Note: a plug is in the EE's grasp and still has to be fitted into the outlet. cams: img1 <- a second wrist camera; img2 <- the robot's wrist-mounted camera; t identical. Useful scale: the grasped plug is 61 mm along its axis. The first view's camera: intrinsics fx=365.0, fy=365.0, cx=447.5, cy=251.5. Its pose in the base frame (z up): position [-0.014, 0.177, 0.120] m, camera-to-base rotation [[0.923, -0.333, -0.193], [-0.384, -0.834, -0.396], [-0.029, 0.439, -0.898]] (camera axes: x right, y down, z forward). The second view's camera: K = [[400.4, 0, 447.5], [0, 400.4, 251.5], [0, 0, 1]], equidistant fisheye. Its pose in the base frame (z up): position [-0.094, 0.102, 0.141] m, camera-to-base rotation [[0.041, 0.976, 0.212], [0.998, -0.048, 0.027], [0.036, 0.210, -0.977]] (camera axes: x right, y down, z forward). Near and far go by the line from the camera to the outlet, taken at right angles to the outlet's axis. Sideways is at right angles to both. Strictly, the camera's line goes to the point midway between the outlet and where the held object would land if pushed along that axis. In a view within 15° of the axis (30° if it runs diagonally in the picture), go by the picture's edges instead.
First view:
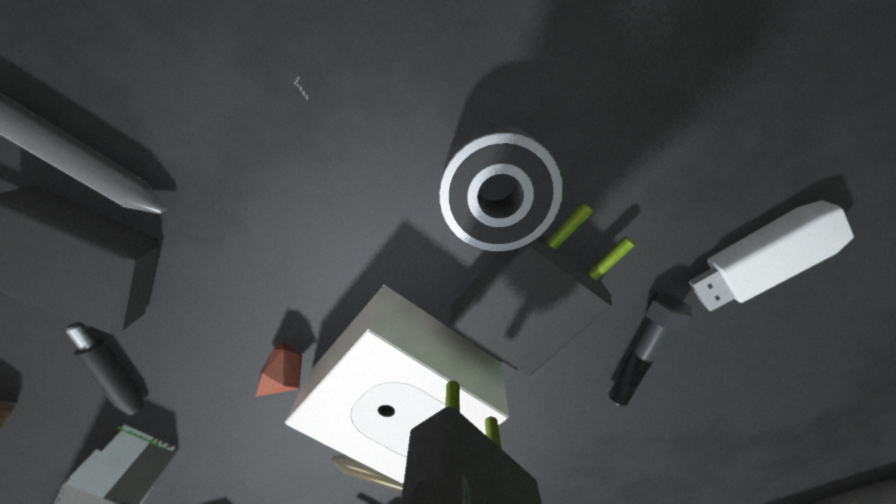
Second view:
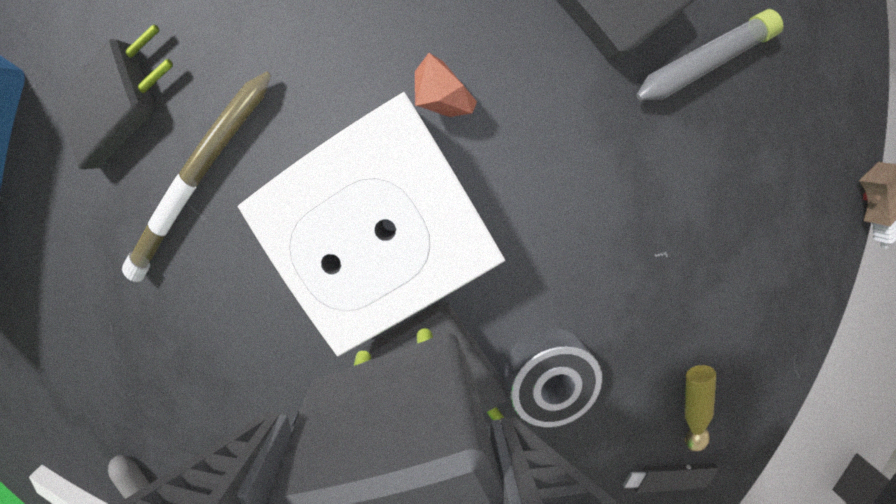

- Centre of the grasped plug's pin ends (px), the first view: [472, 402]
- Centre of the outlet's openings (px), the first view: [408, 423]
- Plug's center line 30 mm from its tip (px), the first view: [478, 499]
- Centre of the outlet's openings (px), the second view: [357, 247]
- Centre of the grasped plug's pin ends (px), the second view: [393, 346]
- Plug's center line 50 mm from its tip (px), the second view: [384, 472]
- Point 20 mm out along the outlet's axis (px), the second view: [342, 264]
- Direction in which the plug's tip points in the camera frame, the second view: [-0.08, -0.24, 0.97]
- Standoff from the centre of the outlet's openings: 7.0 mm
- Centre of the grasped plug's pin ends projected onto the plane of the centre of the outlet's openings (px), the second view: [396, 336]
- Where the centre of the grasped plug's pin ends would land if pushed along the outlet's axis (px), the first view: [471, 385]
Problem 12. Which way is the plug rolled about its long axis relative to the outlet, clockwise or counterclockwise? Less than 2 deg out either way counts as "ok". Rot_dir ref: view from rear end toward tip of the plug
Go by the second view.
Clockwise
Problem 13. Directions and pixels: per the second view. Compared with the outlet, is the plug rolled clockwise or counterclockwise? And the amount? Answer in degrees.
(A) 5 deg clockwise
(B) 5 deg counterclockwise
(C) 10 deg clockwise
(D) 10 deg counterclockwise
C
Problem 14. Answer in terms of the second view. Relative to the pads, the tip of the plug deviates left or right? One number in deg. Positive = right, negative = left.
-3
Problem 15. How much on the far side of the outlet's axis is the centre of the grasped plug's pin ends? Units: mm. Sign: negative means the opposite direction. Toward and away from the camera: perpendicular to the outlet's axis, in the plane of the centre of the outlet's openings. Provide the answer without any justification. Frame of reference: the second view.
20.4
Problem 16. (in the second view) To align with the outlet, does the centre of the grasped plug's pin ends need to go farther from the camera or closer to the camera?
Closer
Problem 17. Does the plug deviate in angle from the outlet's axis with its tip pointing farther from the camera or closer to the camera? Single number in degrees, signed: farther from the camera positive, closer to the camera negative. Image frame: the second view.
-1
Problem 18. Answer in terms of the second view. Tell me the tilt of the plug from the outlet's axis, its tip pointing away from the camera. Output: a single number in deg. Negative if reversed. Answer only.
-1
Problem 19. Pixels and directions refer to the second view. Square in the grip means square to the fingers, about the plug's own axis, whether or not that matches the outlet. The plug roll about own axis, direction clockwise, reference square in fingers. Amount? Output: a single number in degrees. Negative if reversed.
-21
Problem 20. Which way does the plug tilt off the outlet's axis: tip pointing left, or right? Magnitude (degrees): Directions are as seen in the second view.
Left, 3 deg
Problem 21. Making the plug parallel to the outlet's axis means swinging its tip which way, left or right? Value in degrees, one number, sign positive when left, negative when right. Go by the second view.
-3
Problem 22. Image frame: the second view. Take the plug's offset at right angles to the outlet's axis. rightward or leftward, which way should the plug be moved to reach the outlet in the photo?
leftward
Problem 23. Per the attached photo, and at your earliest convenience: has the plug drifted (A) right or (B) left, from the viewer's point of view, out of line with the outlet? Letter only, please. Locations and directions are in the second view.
A
